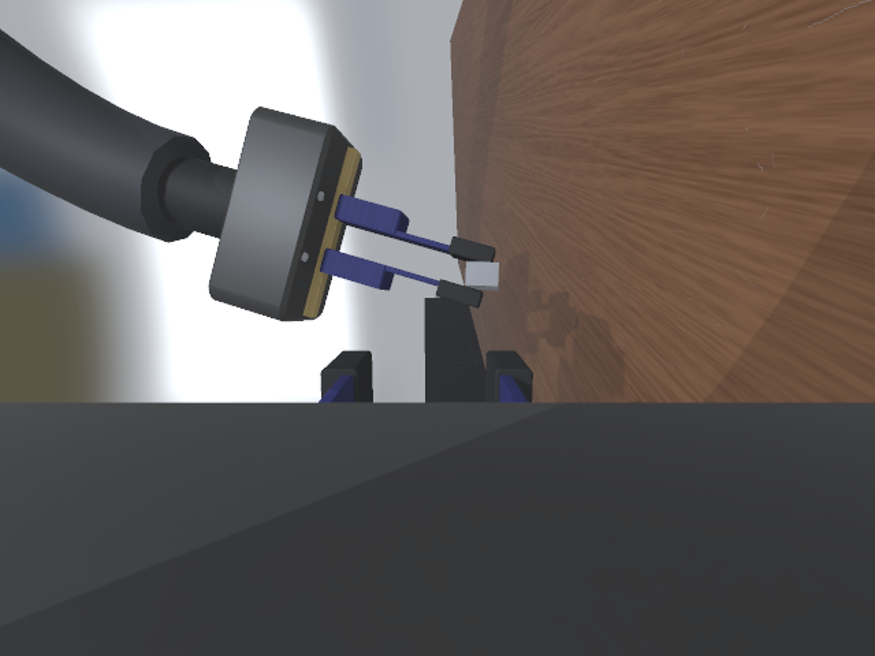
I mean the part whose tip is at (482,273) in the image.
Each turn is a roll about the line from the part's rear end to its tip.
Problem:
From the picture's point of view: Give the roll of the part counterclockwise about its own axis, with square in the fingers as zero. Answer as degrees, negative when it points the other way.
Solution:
14

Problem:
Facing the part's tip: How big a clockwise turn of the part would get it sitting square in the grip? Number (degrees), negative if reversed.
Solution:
14

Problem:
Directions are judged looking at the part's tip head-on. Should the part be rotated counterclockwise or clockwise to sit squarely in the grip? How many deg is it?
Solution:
clockwise, 14 deg
